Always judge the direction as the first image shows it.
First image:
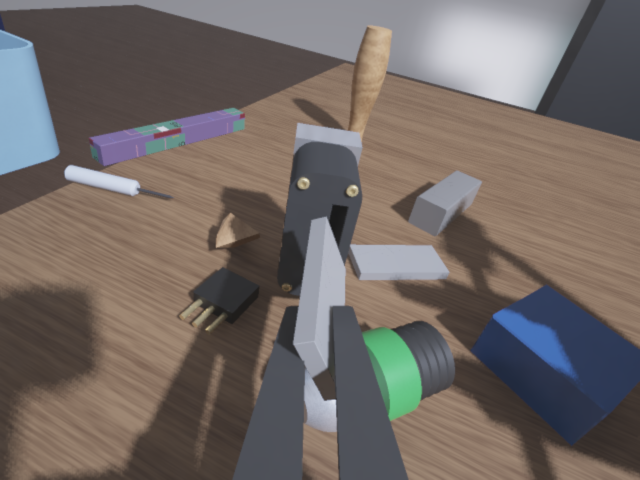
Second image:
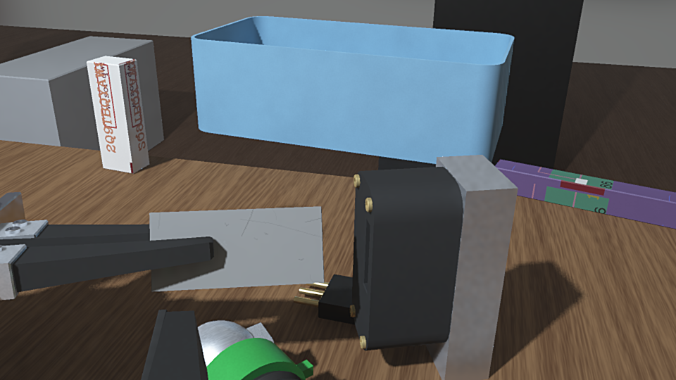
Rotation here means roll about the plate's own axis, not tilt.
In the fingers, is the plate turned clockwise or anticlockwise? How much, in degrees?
18° anticlockwise
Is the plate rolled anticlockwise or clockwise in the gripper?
anticlockwise
